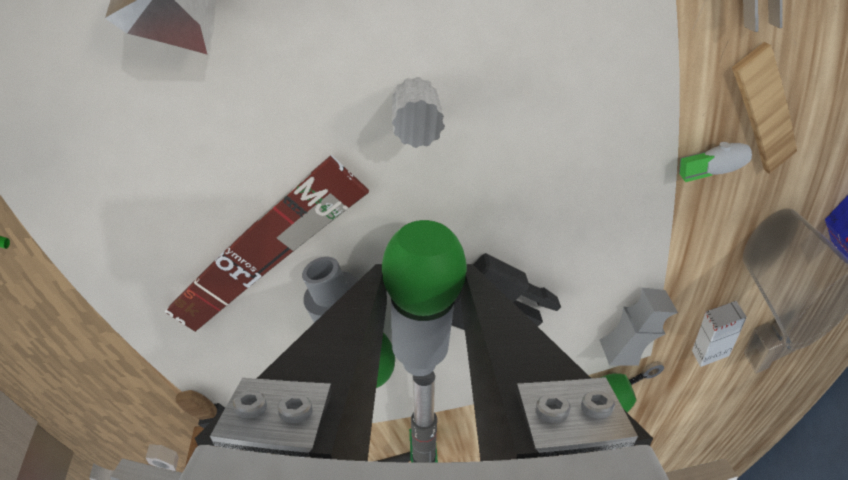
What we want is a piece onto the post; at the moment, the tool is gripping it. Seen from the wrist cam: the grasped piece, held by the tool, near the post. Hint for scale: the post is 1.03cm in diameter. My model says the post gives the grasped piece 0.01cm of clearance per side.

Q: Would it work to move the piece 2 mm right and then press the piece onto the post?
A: Not yet. Swing the piece's tail end 2° left, pivoting on its leading end. Then make that move, and push it straight on.

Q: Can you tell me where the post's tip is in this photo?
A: (423, 376)

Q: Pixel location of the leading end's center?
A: (419, 362)

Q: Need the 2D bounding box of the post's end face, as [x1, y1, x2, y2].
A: [412, 367, 435, 386]

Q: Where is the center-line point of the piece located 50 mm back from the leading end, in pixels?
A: (423, 281)

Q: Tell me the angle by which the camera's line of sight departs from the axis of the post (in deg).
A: 33°

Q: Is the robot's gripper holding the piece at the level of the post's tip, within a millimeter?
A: No

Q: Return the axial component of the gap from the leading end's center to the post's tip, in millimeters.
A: 11 mm

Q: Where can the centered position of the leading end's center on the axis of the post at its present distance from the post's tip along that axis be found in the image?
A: (423, 362)

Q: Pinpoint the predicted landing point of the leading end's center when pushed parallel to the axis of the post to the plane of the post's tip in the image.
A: (419, 376)
